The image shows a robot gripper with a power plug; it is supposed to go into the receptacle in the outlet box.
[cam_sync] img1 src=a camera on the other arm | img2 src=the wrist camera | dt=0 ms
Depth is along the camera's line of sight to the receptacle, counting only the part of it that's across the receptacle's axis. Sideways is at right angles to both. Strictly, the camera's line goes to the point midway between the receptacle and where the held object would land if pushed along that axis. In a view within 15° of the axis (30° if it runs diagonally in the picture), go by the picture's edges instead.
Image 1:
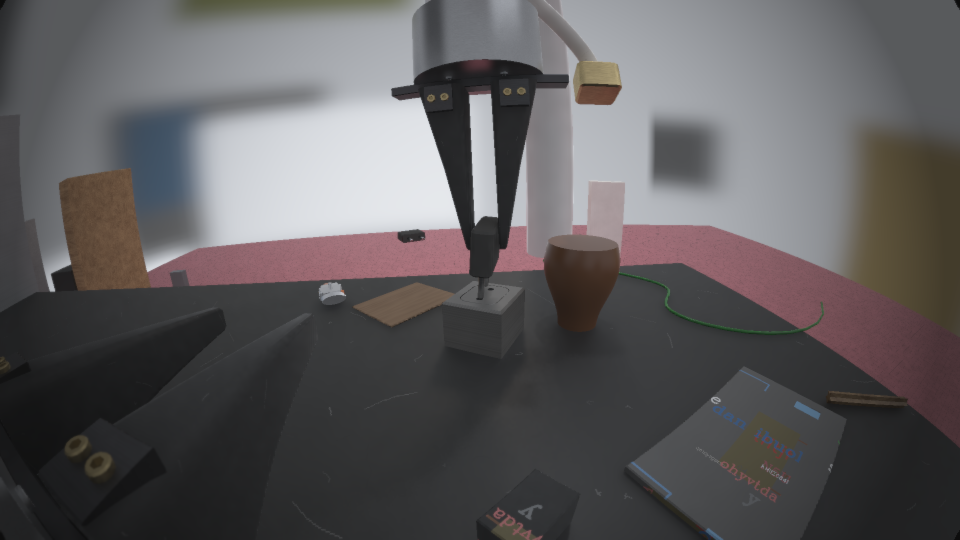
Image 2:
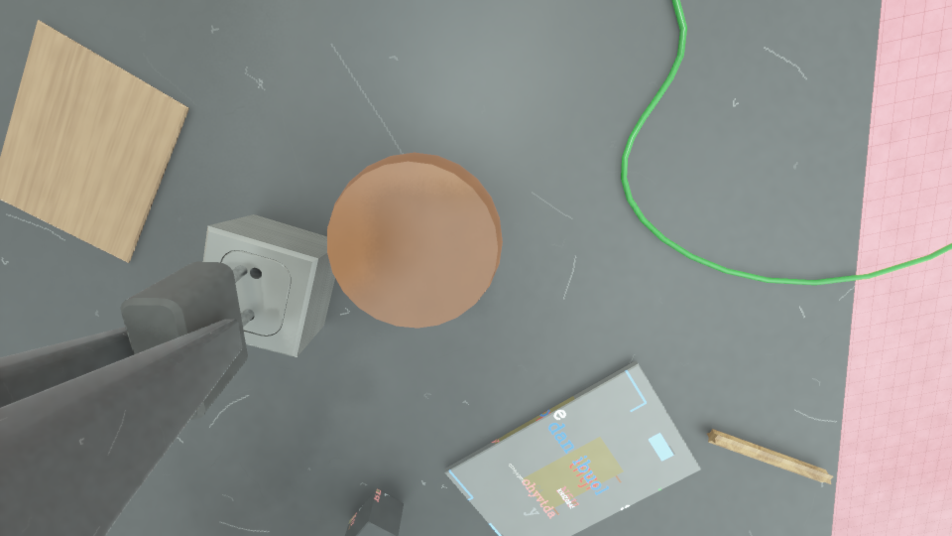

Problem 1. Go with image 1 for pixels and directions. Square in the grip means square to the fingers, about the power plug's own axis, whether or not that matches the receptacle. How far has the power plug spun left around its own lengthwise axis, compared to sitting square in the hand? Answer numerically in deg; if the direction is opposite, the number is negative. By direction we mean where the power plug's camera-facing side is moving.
4
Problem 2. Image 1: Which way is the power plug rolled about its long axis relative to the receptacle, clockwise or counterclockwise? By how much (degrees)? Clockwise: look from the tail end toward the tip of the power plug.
14 degrees counterclockwise
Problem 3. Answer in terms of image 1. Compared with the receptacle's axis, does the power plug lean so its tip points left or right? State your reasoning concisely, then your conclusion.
Tip at [483, 291]
30 mm back along its center line: [485, 251]
If it were straight, that would be at [482, 249]
The difference has a component of 3.4 px right
At about 1.5 px/mm, that's 3.4 / 1.5 = 2.3 mm
Its tail end leans asin(2.3 / 30) = 4° that way, so its tip points left
Answer: Left
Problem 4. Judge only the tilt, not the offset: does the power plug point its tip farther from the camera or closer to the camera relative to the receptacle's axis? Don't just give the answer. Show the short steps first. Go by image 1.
If it were straight, the power plug would be seen about 68° from end-on
It's seen about 63° from end-on
Its tail end leans 68 - 63 = 5° closer to the camera, so its tip points farther from the camera
Answer: Farther
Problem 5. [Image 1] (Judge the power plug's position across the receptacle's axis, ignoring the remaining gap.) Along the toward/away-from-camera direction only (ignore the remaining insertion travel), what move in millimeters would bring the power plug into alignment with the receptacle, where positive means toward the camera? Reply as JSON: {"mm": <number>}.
{"mm": 1.8}
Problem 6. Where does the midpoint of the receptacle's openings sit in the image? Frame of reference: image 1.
[485, 293]
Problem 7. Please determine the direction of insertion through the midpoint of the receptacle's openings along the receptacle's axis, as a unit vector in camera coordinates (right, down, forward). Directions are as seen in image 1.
[0.02, 0.95, 0.31]
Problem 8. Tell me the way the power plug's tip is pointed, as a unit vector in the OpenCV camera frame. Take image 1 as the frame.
[-0.05, 0.92, 0.40]
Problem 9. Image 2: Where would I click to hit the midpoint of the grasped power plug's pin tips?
[245, 292]
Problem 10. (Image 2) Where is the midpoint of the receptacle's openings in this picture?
[252, 294]
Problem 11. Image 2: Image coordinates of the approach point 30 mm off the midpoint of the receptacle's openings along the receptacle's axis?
[200, 326]
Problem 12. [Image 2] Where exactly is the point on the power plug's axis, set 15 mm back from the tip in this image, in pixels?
[226, 309]
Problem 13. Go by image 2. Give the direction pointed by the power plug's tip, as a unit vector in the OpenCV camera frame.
[-0.12, -0.36, 0.93]
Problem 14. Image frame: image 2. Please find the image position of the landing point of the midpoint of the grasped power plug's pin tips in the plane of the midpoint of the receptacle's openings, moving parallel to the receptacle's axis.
[247, 291]
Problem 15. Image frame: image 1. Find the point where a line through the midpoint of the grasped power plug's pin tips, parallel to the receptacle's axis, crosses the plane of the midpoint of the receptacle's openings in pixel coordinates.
[483, 292]
